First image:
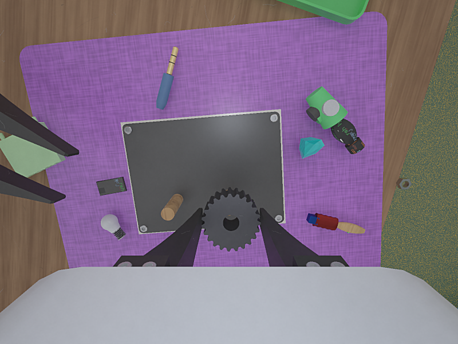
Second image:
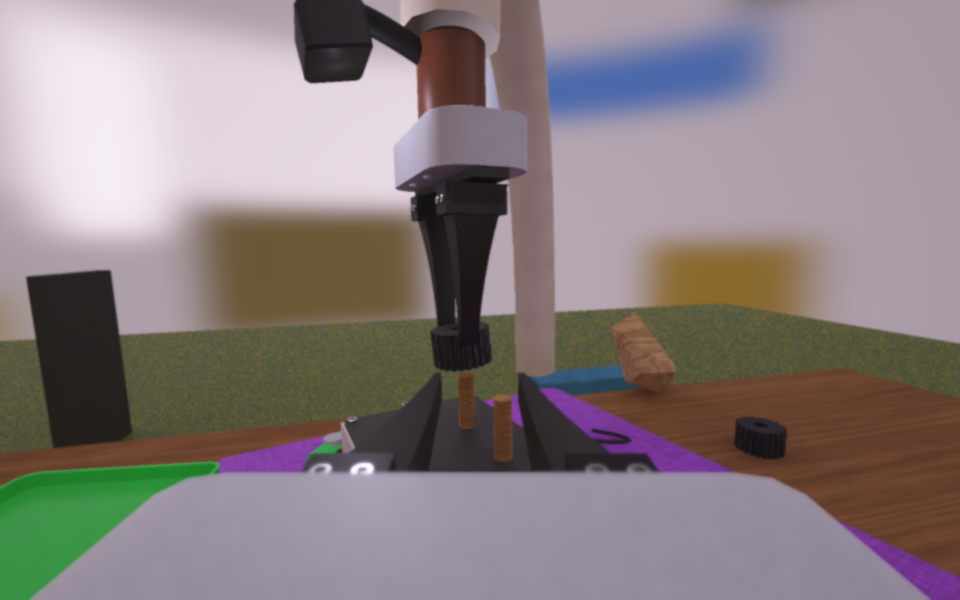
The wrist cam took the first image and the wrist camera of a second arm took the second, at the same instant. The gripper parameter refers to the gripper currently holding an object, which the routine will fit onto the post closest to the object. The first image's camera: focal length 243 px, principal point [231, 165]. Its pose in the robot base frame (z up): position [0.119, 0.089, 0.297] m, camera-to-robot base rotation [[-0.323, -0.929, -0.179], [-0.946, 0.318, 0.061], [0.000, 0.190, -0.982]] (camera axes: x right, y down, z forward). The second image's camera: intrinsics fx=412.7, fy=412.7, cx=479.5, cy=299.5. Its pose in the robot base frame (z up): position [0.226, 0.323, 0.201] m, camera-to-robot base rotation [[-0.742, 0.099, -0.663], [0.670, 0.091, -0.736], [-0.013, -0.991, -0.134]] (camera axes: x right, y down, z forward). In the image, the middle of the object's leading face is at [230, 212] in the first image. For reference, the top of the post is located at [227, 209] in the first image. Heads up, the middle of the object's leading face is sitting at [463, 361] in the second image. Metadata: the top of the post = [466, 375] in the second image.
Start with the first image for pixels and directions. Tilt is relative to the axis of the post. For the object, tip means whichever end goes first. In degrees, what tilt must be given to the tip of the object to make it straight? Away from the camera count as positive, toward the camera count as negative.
-6°
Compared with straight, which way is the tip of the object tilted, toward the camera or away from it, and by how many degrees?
Away from the camera, 6°
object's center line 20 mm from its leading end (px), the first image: [231, 221]
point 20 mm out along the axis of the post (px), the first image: [227, 219]
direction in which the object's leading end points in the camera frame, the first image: [-0.01, -0.09, 1.00]
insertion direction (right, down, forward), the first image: [0.00, -0.19, 0.98]
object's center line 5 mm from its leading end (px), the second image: [462, 354]
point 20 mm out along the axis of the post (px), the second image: [465, 346]
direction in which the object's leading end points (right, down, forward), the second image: [0.11, 0.98, 0.17]
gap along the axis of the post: 0.89 cm
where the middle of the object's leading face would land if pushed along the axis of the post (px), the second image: [463, 374]
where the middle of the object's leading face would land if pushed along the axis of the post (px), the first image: [230, 208]
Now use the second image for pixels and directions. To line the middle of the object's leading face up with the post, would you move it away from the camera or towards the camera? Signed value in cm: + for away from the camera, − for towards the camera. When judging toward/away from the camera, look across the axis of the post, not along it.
-0.22
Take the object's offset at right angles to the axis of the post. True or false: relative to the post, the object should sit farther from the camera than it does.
False
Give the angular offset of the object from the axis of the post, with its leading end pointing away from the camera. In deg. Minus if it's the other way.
+2
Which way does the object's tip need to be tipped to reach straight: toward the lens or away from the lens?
Toward the lens, by 2°.
